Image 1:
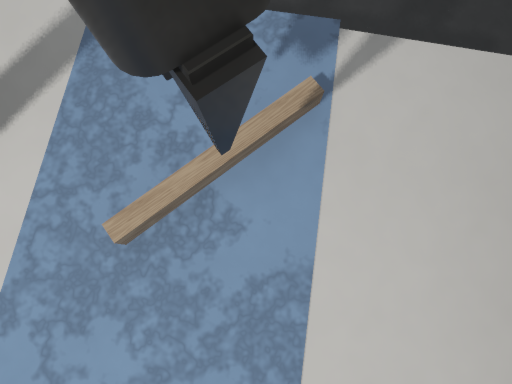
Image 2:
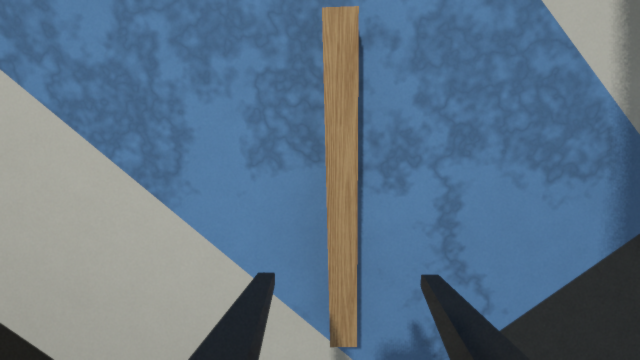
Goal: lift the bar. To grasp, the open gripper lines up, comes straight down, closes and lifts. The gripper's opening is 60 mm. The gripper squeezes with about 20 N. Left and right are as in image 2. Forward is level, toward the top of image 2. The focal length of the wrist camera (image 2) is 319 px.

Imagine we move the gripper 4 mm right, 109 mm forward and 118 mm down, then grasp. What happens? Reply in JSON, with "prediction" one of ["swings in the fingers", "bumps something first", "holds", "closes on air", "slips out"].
{"prediction": "holds"}

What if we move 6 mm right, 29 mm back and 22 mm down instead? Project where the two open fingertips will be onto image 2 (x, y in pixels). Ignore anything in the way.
(296, 302) and (415, 303)

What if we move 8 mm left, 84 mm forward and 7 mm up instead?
(236, 59) and (427, 60)
